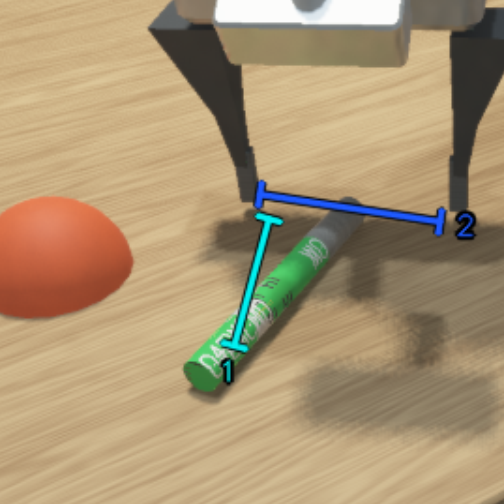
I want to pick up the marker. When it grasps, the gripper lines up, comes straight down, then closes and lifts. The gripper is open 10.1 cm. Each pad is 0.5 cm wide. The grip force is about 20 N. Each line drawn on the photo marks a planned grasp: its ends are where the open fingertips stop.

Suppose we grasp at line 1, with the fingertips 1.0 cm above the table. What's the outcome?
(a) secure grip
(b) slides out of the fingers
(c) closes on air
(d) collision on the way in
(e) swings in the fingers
d
